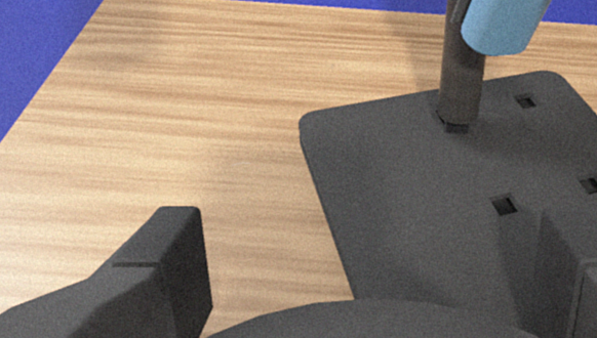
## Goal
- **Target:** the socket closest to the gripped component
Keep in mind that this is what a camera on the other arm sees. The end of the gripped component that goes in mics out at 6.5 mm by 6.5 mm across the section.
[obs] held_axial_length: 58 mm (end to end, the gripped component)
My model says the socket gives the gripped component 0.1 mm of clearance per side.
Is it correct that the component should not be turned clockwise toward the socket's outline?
Yes

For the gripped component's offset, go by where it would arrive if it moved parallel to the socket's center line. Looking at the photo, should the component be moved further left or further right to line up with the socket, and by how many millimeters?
Further left, 3 mm

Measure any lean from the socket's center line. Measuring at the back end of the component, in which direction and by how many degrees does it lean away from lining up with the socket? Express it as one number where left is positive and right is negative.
+4.8°

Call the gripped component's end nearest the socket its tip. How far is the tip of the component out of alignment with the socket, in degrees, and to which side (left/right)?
4.8 degrees, right

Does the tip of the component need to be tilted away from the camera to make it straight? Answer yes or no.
yes

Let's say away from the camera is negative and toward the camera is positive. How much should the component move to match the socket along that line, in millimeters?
-6 mm
